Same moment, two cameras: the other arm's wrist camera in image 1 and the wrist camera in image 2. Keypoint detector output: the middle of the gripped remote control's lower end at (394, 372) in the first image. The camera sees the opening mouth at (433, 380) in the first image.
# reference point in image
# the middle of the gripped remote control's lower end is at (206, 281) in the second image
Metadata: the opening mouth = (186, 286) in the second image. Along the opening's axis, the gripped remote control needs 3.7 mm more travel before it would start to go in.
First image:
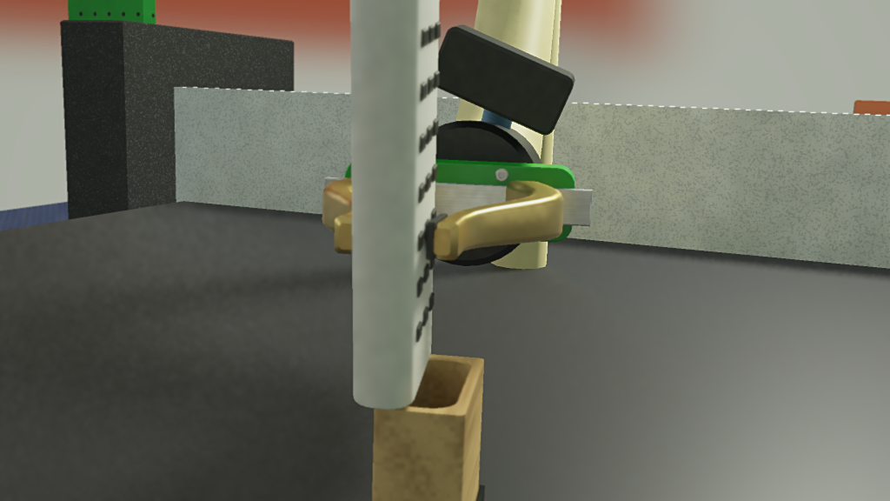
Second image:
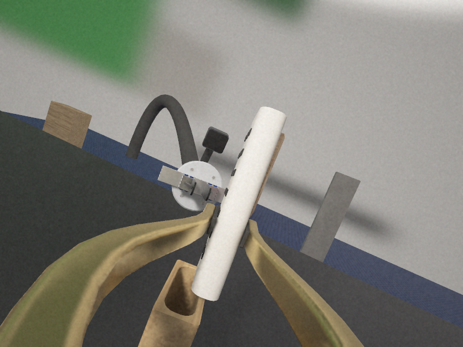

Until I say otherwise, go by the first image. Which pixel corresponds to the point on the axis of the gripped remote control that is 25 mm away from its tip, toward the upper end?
(395, 285)
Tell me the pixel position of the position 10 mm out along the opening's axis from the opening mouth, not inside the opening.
(435, 345)
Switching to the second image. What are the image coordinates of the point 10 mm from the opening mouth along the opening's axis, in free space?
(192, 271)
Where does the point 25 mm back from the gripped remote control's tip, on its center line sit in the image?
(221, 240)
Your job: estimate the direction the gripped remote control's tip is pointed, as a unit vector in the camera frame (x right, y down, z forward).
[-0.36, 0.93, -0.03]
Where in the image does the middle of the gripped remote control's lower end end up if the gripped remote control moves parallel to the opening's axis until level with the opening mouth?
(204, 286)
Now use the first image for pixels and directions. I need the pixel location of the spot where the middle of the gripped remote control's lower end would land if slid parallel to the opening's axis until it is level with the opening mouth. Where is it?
(394, 385)
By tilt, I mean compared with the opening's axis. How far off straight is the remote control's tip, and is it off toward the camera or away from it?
8°, away from the camera
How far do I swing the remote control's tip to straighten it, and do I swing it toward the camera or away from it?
8°, toward the camera
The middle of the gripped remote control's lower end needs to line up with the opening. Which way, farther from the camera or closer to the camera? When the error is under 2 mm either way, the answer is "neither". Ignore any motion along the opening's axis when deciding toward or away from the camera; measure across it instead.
Farther
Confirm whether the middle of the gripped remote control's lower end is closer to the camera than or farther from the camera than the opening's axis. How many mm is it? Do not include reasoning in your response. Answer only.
5 mm closer
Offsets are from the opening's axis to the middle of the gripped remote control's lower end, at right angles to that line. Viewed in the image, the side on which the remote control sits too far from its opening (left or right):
Left
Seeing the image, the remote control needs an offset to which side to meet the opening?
The right
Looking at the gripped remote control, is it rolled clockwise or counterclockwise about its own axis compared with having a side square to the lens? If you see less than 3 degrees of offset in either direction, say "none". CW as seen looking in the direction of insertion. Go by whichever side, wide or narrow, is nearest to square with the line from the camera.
Clockwise
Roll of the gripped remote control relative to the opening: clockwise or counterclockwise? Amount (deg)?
1 degree counterclockwise
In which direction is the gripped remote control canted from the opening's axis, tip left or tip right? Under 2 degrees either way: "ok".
ok
